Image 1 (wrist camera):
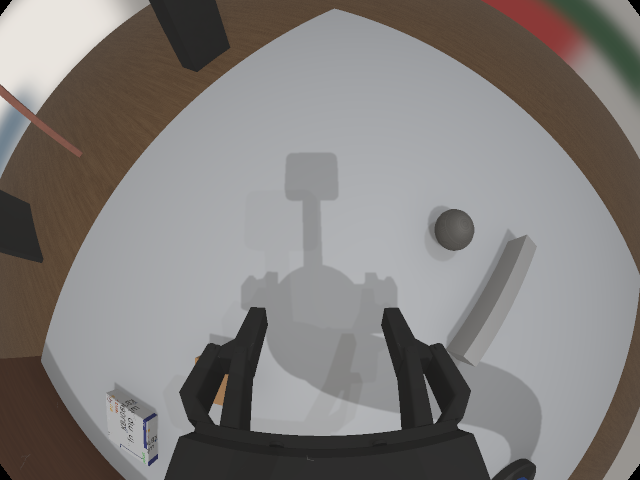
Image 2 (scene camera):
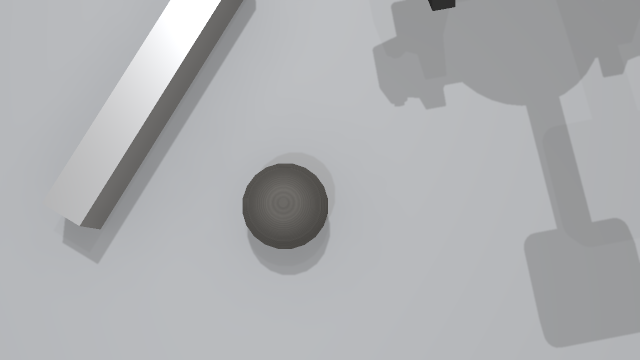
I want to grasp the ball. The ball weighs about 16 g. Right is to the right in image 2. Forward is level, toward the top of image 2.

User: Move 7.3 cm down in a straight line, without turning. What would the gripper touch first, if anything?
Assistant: The table
